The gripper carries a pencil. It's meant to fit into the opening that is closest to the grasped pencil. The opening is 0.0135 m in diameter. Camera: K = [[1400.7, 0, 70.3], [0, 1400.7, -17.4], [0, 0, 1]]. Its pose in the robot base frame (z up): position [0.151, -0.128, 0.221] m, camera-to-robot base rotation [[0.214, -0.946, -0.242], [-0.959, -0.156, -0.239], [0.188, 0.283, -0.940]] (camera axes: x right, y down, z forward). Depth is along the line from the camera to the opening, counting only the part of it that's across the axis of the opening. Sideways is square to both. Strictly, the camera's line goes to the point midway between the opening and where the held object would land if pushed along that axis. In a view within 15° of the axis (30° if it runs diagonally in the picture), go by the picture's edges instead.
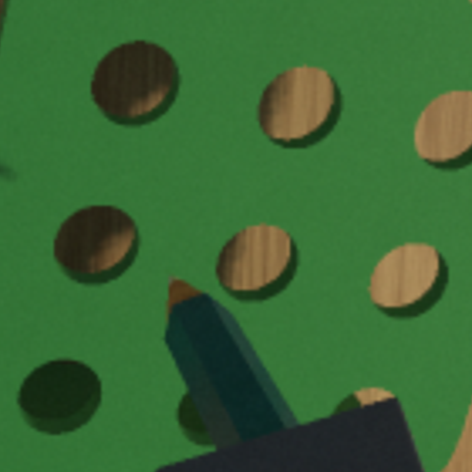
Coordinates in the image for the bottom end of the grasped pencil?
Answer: [171, 277]
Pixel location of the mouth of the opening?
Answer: [96, 245]
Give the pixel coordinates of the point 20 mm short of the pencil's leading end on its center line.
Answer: [204, 337]
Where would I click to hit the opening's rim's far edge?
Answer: [114, 279]
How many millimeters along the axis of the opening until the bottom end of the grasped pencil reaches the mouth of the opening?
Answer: 16.7 mm
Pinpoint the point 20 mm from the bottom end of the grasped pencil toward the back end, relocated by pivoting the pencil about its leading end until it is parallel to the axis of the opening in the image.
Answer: [211, 352]
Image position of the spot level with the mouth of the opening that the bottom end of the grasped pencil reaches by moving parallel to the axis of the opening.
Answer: [143, 225]
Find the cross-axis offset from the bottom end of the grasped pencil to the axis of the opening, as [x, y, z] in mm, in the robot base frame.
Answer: [-4.2, 6.6, 0.0]
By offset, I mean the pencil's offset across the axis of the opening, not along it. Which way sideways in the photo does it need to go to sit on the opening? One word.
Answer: left
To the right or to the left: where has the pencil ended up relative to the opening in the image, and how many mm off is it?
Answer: To the right, 7.8 mm
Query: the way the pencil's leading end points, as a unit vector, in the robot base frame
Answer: [-0.10, -0.07, -0.99]
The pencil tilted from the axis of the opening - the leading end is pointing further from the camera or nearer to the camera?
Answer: Further
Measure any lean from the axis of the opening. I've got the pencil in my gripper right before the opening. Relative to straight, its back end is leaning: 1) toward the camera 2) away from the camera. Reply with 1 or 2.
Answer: 1
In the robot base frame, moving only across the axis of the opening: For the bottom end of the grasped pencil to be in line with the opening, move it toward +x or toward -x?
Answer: -x
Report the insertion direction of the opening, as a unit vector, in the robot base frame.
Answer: [0.00, 0.00, -1.00]
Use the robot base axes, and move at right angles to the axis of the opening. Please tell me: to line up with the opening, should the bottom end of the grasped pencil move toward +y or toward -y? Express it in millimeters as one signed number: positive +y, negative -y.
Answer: +6.6
